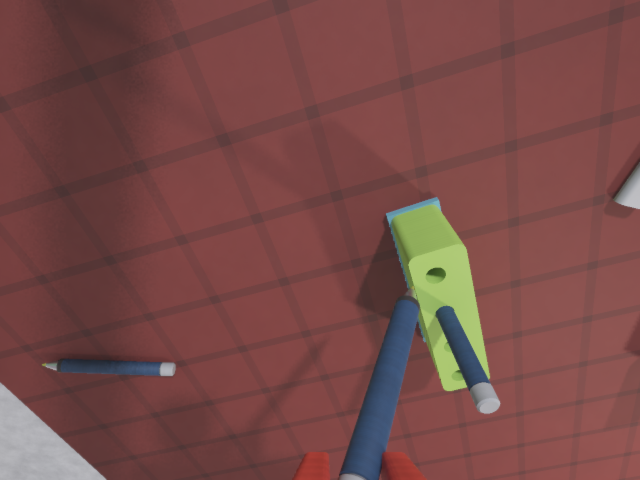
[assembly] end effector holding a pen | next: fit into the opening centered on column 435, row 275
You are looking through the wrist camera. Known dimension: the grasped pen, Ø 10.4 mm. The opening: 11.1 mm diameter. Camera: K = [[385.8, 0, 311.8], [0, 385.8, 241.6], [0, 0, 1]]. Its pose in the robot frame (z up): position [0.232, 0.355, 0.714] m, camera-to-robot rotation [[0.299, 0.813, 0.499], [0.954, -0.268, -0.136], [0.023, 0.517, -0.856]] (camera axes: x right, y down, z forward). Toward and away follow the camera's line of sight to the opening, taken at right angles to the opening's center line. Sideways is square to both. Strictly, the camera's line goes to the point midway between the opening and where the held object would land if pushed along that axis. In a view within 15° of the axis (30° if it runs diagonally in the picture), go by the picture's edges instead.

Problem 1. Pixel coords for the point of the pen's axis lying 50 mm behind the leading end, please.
[389, 367]
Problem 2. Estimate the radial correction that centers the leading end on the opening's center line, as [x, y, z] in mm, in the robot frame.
[21.3, 16.3, 0.0]
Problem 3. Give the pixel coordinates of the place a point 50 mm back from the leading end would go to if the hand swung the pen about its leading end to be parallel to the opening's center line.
[448, 376]
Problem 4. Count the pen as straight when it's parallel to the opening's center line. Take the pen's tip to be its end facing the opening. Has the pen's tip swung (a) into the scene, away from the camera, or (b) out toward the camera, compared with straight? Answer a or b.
a
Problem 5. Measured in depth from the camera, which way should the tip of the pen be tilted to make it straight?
Toward the camera
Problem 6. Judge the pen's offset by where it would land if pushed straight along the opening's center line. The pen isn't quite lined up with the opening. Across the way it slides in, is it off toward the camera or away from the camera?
toward
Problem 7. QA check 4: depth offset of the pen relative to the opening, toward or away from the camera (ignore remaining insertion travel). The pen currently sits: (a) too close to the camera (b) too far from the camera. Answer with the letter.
a
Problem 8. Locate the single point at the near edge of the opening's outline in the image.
[432, 268]
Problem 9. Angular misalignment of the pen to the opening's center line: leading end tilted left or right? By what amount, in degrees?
Right, 20°
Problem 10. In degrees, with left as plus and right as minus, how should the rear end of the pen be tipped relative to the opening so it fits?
-20°
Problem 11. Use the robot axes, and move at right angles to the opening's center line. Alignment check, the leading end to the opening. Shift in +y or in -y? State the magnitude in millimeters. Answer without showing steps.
+y, 16.3 mm
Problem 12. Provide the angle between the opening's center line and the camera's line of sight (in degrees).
40°
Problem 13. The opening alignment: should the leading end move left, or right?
Right
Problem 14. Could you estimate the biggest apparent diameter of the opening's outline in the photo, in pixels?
21 px
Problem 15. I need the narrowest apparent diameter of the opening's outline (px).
16 px
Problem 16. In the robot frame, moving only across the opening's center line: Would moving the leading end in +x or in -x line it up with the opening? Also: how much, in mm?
+x, 21.3 mm
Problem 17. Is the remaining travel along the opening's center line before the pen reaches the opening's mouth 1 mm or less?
No
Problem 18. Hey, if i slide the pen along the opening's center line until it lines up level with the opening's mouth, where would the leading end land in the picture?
[398, 252]
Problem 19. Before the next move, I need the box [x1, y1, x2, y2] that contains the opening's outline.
[425, 267, 446, 283]
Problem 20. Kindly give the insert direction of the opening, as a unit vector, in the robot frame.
[0.00, 0.00, -1.00]
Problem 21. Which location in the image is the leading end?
[412, 286]
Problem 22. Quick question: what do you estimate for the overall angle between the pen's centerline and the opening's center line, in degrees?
23°
